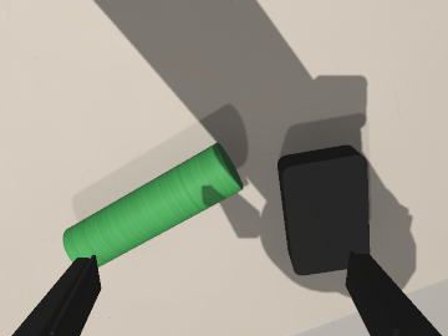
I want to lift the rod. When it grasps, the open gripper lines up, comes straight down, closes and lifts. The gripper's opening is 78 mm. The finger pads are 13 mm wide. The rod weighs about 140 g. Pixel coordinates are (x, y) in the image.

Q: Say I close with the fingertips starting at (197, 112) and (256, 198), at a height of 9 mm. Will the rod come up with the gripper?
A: Yes
